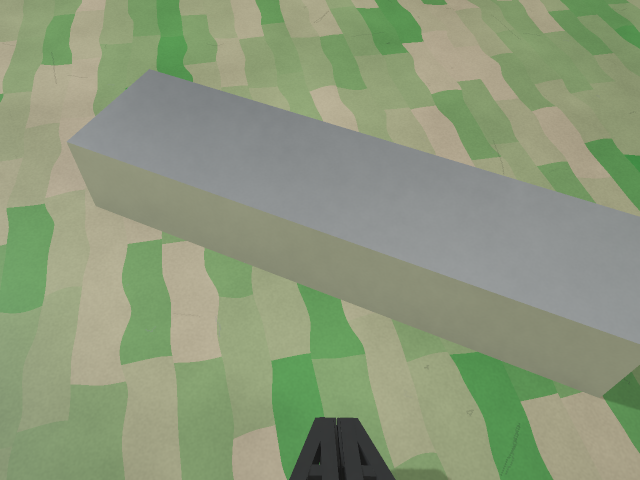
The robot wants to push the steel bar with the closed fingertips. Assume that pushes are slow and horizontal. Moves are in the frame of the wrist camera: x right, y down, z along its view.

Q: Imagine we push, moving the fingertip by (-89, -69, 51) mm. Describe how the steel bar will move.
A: It slides along with almost no turn.

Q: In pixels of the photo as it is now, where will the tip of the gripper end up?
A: (58, 157)
